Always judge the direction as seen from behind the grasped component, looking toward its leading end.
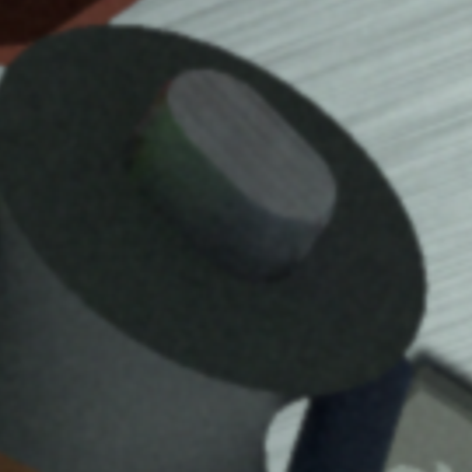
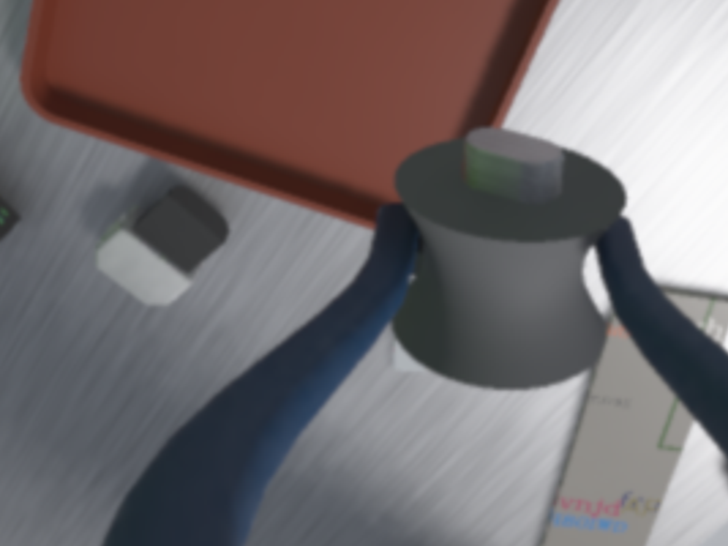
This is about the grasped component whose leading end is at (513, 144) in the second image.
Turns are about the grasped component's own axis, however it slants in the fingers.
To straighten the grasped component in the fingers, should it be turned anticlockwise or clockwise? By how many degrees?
clockwise, 28°
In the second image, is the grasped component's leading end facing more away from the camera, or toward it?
toward
